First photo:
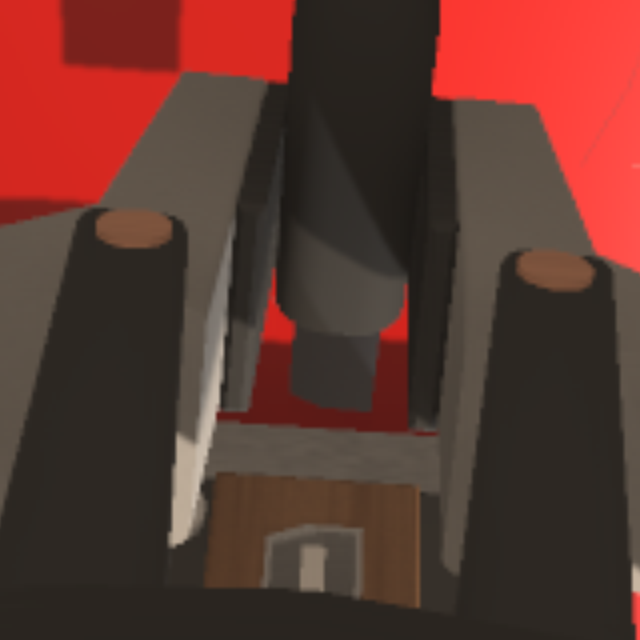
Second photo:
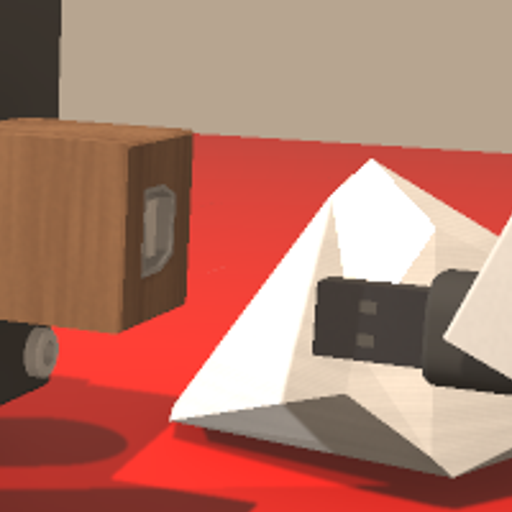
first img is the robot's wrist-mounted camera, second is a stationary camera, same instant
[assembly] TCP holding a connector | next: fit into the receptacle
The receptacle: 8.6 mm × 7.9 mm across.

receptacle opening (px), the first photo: (312, 572)
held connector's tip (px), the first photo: (332, 372)
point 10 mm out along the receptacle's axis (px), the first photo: (318, 507)
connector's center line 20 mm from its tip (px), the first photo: (347, 217)
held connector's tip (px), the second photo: (324, 313)
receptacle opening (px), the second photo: (158, 228)
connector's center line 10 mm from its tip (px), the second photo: (416, 323)
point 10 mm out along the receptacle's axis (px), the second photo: (244, 237)
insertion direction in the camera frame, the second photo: [-0.90, -0.11, 0.43]
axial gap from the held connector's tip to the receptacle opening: 20 mm
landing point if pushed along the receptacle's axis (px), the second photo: (154, 293)
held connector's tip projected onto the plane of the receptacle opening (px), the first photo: (319, 503)
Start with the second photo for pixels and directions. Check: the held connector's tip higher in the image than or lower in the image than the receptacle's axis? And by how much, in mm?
7 mm lower
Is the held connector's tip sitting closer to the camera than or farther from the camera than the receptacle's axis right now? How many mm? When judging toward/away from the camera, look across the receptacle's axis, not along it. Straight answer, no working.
1 mm farther
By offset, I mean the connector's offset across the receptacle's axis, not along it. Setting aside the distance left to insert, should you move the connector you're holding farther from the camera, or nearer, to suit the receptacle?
Nearer
